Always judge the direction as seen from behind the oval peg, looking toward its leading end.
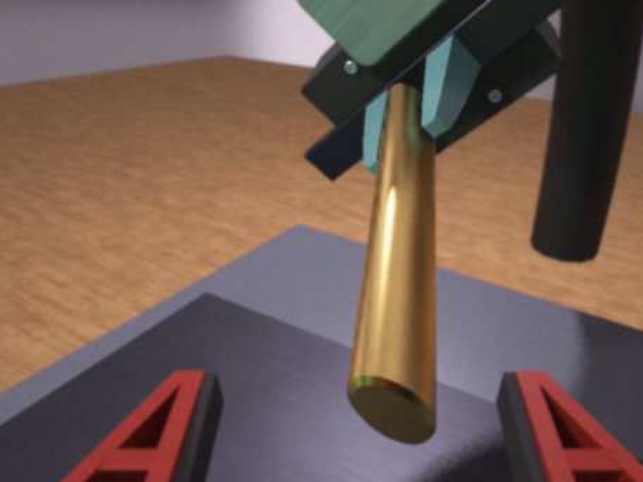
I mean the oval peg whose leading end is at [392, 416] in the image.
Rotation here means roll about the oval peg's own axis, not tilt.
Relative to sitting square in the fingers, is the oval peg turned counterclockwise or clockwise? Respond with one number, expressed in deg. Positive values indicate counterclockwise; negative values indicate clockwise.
16.7
